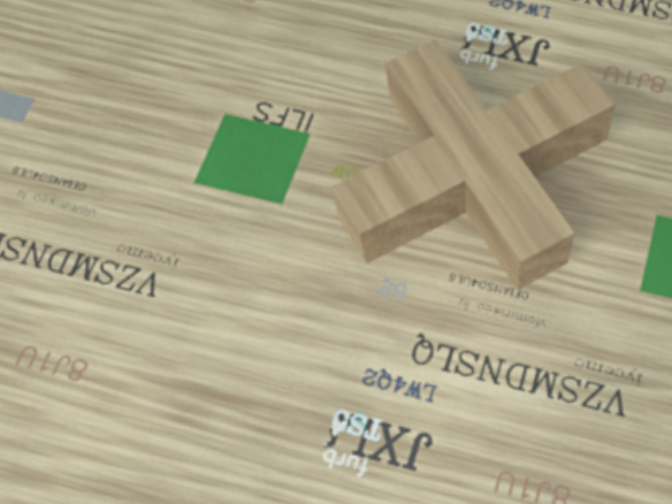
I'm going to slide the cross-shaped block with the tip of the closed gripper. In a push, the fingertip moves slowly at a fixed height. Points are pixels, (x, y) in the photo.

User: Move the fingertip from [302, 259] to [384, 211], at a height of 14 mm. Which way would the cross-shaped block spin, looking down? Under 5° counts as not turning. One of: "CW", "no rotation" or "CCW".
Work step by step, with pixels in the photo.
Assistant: In the photo, it goes mostly right.
The center of mass is at [475, 162]. Projected to the push's height, it's at [475, 156].
The push's line passes through the center of mass.
Pushing right, through the center of mass, slides it with almost no turn.
Answer: no rotation
